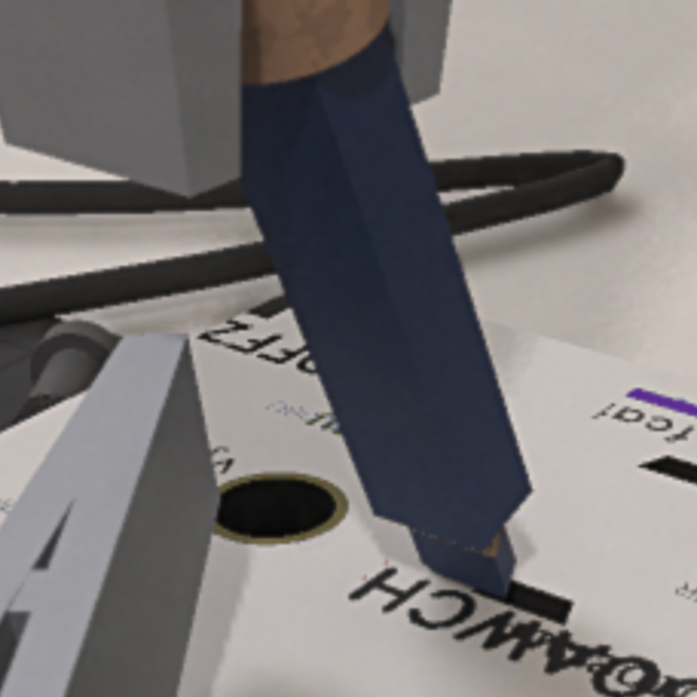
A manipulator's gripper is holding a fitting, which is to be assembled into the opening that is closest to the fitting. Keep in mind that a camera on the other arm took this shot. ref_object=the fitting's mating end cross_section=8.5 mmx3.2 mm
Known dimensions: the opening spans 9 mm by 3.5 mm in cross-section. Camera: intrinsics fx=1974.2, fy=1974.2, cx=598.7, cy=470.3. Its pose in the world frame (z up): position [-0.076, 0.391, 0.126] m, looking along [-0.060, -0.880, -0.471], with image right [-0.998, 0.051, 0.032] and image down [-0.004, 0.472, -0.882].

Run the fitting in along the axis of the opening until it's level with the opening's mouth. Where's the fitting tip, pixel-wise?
[478, 583]
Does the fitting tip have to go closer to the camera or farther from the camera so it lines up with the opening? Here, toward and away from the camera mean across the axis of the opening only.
closer
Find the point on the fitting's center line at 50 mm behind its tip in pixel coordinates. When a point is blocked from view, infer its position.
[284, 35]
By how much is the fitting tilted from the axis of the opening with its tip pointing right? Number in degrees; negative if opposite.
13.9
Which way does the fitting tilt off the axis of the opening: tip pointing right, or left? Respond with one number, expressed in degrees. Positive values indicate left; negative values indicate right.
-13.9
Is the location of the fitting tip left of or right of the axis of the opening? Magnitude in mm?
left, 4.0 mm
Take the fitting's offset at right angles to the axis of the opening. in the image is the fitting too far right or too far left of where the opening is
too far left
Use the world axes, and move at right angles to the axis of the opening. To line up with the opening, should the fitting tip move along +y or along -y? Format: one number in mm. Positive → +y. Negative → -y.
2.4
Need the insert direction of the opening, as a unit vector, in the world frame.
[0.00, 0.00, -1.00]
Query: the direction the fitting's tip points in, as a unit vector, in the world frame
[-0.24, -0.25, -0.94]
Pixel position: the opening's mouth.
[528, 599]
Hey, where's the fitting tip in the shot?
[478, 575]
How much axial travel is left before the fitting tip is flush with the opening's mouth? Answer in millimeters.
0.8 mm
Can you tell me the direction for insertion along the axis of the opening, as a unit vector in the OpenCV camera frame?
[-0.03, 0.88, 0.47]
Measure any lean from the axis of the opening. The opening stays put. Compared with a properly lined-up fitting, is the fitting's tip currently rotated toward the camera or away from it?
The tip is rotated 15.1° away from the camera.
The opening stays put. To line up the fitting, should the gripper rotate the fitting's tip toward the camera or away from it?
Rotate the tip 15.1° toward the camera.
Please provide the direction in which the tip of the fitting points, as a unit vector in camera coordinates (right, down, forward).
[0.20, 0.71, 0.67]
